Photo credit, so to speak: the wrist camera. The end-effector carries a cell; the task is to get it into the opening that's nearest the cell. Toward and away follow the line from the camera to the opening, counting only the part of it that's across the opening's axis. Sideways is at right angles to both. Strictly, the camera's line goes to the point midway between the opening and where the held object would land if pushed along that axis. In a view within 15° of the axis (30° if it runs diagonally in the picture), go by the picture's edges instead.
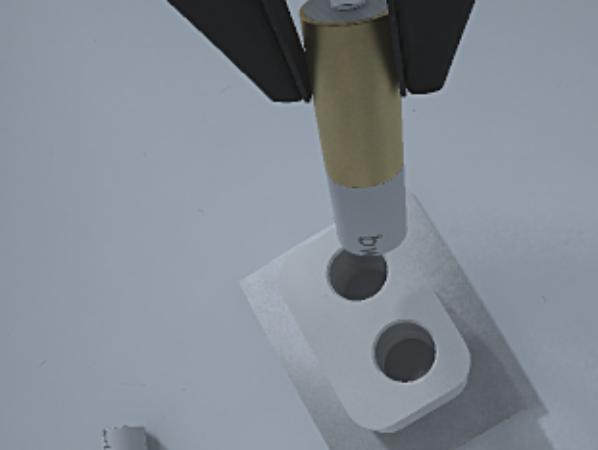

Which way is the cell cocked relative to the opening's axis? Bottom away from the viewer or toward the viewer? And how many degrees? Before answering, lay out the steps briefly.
Bottom at (372, 231)
50 mm back along its center line: (354, 68)
If it were straight, that would be at (336, 134)
The difference has a component of 65.3 px away from the viewer
At about 4.02 px/mm, that's 65.3 / 4.02 = 16.2 mm
Its back end leans asin(16.2 / 50) = 19° that way, so its bottom points toward the viewer
Answer: toward, 19°
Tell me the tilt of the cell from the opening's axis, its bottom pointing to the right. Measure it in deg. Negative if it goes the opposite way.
-10
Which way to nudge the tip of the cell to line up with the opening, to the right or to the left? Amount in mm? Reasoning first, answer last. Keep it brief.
Bottom at (372, 231), opening at (357, 271)
Gap along the axis ≈ 37.7 mm
Pushed straight in, it lands at (387, 273)
Its miss has a component of 26.5 px to the right
Scale that way ≈ 3.11 px/mm
Offset = 26.5 / 3.11 = 8.5 mm
Answer: left, 8.5 mm
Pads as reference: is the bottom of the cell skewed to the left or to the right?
left
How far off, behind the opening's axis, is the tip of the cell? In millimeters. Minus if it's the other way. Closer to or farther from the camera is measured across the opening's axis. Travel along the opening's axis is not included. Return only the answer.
-4.9
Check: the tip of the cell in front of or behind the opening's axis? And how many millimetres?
in front, 4.9 mm
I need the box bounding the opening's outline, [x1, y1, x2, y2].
[328, 244, 387, 300]
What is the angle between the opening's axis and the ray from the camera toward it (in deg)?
20°
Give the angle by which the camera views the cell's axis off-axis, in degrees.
44°
